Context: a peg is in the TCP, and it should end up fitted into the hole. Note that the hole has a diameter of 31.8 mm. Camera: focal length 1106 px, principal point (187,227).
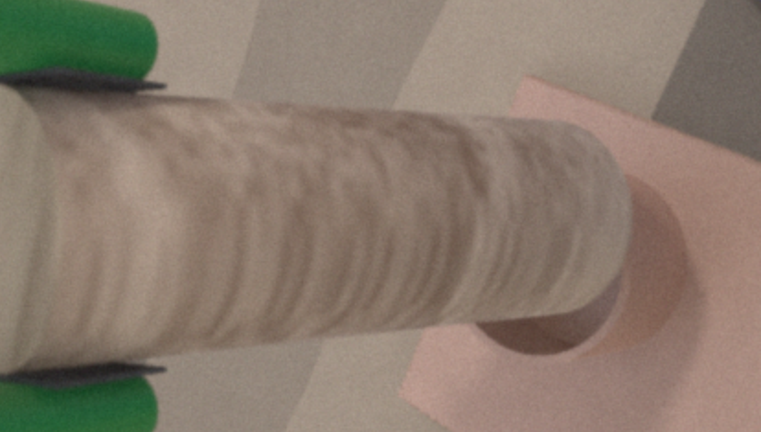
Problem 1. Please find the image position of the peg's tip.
(543,217)
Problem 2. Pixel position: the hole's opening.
(532,264)
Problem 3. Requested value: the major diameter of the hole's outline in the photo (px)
183 px
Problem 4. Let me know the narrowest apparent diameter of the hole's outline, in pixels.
168 px
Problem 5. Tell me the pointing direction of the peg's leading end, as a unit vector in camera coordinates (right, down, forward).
[0.80, -0.02, 0.59]
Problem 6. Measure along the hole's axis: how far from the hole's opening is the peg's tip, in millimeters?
10 mm
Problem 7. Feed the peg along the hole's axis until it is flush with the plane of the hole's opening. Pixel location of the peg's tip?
(573,216)
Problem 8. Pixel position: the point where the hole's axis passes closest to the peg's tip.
(502,266)
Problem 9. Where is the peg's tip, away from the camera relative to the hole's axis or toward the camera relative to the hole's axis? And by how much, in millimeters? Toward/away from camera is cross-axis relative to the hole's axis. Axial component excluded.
toward, 8 mm
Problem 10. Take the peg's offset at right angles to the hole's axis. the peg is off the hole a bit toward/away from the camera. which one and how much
toward, 8 mm
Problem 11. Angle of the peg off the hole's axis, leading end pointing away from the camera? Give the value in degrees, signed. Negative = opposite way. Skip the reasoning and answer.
-8
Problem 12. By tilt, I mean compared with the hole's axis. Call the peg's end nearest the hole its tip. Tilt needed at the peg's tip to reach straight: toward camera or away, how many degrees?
Away, 8°
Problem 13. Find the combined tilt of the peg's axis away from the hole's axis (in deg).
8°
